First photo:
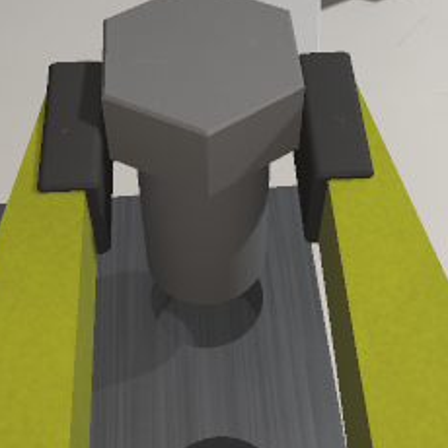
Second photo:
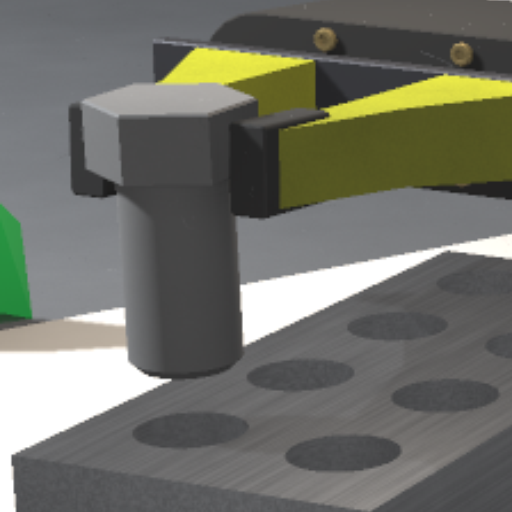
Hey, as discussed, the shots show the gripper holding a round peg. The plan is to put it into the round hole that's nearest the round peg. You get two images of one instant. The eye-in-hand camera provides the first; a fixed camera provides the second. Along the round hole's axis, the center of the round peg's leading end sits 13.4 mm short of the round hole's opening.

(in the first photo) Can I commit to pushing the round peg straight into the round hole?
Yes. It's lined up and straight, so push it straight in.
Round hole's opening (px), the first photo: x=207, y=296
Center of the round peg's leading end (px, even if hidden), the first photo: x=206, y=258
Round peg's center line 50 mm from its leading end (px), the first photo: x=200, y=67
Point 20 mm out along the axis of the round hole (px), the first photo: x=205, y=238
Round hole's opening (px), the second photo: x=190, y=429
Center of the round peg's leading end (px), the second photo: x=187, y=365
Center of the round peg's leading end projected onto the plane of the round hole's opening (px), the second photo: x=190, y=429
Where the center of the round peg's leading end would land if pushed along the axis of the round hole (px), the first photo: x=207, y=296
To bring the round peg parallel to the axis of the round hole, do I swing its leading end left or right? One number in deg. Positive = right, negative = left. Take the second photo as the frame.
0
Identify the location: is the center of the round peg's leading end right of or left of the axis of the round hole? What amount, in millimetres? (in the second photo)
0.0 mm
